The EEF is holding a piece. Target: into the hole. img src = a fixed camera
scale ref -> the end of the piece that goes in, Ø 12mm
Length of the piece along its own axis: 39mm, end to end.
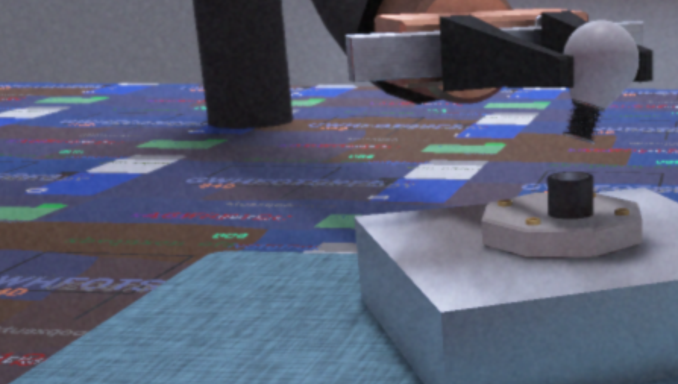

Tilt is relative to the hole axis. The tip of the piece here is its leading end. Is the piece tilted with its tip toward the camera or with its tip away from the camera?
It's tilted 11° with its tip toward the camera.
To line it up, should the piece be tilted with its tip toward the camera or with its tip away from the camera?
Tilt it 11° with its tip away from the camera.
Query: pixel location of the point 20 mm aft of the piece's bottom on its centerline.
(595, 80)
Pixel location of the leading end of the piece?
(578, 139)
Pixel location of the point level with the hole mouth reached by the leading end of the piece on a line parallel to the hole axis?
(578, 177)
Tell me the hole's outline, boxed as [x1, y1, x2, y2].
[552, 172, 588, 180]
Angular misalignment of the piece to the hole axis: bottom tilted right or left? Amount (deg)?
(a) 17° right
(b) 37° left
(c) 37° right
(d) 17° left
d
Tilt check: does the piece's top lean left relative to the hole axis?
no
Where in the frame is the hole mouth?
(570, 176)
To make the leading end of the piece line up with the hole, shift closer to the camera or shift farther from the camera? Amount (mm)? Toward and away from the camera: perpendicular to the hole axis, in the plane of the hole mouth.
Can't tell exactly from this view: somewhere between 5.0 mm closer and 6.0 mm farther. A closer look or another angle would help.
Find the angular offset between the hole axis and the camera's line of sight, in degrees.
78
